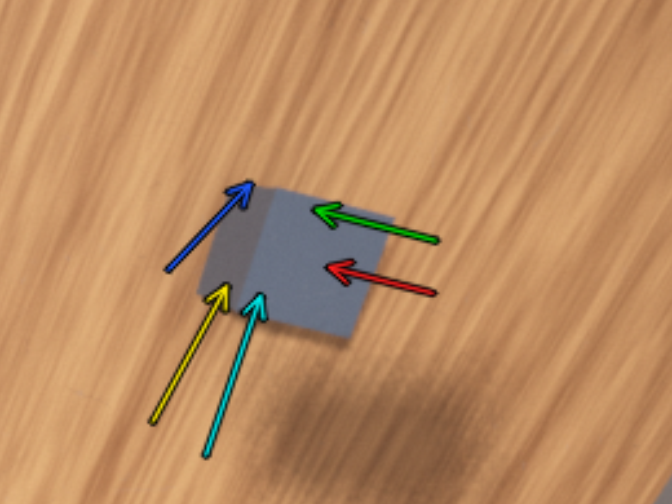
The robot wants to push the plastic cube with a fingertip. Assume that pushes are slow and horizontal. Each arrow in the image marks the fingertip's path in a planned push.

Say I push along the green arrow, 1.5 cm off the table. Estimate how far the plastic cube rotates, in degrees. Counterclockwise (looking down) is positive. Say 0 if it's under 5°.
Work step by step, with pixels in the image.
The push goes from (436, 240) to (316, 210).
In the image, it goes mostly left.
The center of mass is at (287, 258).
The push's line passes above the center of mass.
Pushing left, above the center of mass, turns it counterclockwise.
Answer: 41
